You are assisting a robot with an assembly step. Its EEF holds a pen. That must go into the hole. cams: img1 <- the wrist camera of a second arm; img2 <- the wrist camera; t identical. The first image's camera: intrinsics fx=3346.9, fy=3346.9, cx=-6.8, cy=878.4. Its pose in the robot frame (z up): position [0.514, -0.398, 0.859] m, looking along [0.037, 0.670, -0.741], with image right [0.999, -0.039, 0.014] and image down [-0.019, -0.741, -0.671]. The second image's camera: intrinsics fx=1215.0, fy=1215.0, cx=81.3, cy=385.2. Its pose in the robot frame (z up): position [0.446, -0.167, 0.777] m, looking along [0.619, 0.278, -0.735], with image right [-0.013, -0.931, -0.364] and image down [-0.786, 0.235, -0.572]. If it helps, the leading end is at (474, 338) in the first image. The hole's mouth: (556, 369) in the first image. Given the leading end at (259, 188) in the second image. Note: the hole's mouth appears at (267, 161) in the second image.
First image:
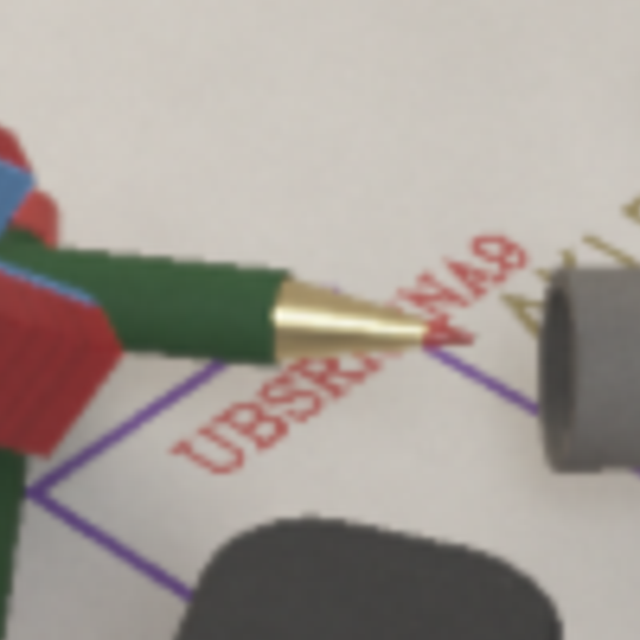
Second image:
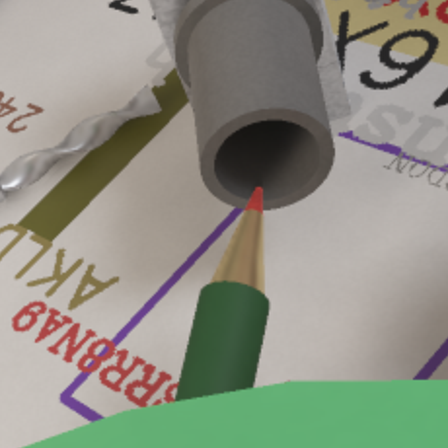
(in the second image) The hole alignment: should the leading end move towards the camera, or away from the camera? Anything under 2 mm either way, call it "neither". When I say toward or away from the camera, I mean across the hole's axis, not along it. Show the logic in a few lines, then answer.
The second image: leading end at (259, 188), hole at (267, 161)
The first image: leading end at (474, 338), hole at (556, 369)
Let g be the gap along the axis, d the offset away from the second image's camera, and s the offset to the right in the second image
s ≈ -1.7 mm
In the second image it looks 3.5 mm out along the axis: 0.67 g + 0.74 d + 0.01 s = 3.5
In the first image it looks 7.7 mm out along the axis: 0.98 g + 0.15 d - 0.14 s = 7.7
Solving: g = 8.0 mm, d = -2.5 mm
Answer: Away
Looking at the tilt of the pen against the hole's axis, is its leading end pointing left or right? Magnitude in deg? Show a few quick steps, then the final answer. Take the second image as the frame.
Leading end at (259, 188)
30 mm back along its center line: (217, 376)
If it were straight, that would be at (284, 354)
The difference has a component of 70.3 px left
At about 7.97 px/mm, that's 70.3 / 7.97 = 8.8 mm
Its tail end leans asin(8.8 / 30) = 17° that way, so its leading end points right
Answer: Right, 17 deg
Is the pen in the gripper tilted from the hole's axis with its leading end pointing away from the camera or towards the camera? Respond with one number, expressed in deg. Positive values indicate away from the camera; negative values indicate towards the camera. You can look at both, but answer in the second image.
-9
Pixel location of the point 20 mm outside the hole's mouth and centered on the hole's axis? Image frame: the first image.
(347, 372)
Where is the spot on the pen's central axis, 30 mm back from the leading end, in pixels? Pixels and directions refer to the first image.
(166, 307)
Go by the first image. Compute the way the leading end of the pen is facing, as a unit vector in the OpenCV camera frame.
[0.96, 0.14, -0.25]
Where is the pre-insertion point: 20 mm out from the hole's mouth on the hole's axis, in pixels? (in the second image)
(283, 261)
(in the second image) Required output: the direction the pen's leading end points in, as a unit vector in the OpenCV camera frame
[0.24, -0.87, 0.42]
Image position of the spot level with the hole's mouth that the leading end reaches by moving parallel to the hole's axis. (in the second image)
(253, 150)
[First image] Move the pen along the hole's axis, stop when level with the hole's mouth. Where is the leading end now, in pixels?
(558, 337)
